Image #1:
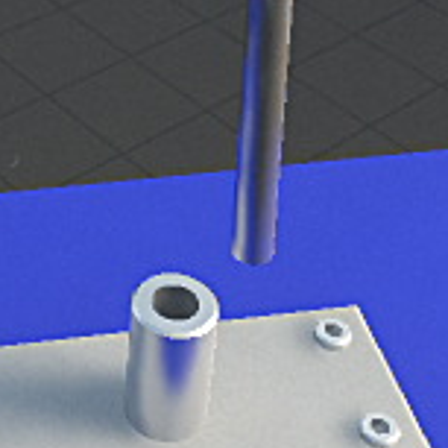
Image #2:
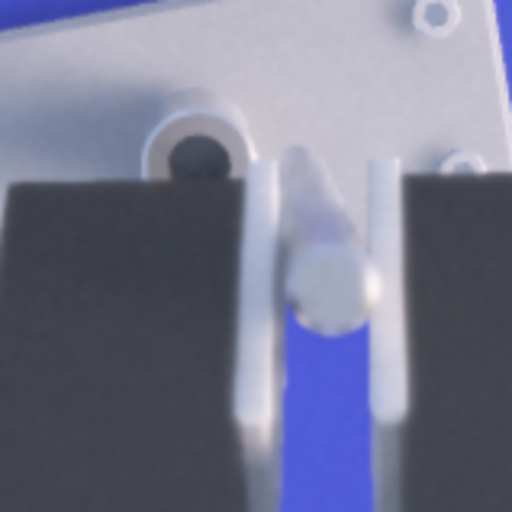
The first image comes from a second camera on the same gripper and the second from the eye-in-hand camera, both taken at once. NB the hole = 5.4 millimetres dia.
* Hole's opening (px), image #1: (175, 302)
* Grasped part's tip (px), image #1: (251, 255)
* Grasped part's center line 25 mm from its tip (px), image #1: (265, 56)
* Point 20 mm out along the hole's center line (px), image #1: (188, 157)
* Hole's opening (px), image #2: (199, 167)
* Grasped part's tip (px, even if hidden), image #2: (298, 173)
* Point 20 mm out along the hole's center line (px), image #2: (201, 205)
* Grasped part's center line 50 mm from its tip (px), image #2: (319, 244)
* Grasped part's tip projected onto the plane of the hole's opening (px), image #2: (293, 161)
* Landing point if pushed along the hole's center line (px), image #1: (245, 301)
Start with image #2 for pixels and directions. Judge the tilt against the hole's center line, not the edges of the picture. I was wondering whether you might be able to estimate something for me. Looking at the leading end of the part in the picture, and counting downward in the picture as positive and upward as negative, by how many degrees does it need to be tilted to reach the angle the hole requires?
-4°
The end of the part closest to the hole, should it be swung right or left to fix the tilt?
It should be swung left.
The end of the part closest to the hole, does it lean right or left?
It leans right.
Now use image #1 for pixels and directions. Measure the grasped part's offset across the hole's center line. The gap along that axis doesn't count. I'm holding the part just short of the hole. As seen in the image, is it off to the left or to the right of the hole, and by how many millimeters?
To the right, 8 mm
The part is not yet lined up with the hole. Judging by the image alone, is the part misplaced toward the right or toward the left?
Toward the right
